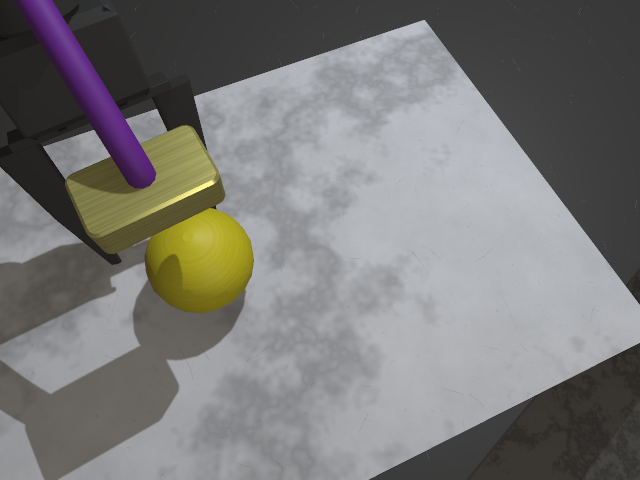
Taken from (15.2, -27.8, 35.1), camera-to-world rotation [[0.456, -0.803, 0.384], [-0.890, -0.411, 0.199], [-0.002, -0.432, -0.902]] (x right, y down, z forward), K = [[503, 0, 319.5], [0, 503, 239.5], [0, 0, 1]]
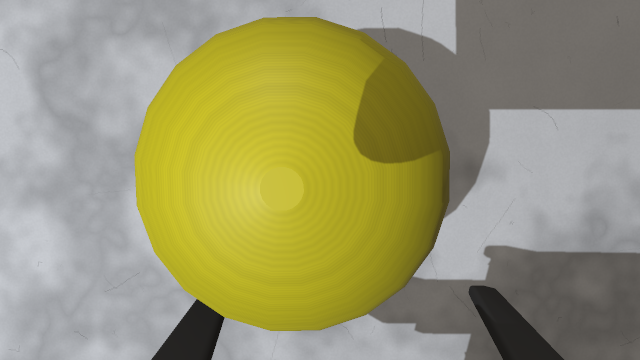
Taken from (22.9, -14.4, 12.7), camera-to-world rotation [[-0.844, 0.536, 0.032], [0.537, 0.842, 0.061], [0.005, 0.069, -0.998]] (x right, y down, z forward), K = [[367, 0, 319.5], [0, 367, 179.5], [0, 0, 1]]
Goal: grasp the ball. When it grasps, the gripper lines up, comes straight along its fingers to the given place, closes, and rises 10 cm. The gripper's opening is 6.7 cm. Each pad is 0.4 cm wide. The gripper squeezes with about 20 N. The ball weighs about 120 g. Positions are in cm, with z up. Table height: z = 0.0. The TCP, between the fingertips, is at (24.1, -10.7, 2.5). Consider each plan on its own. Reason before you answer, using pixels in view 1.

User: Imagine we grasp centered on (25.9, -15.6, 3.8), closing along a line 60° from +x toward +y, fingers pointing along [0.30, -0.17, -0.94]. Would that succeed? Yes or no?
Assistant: Open fingertips: (212, 203) and (258, 277)
Their height above the table: 3.8 cm
Way in: clear.
The fingers overlap it by 3.3 cm from their tips.
They meet a corner or a slope.
That's too steep for friction to hold.
Answer: No

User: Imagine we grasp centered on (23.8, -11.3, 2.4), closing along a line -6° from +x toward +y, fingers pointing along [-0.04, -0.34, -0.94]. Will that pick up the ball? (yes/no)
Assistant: Open fingertips: (139, 284) and (200, 212)
Their height above the table: 2.4 cm
Way in: clear.
The fingers overlap it by 2.2 cm from their tips.
They meet a corner or a slope.
That's too steep for friction to hold.
Answer: no
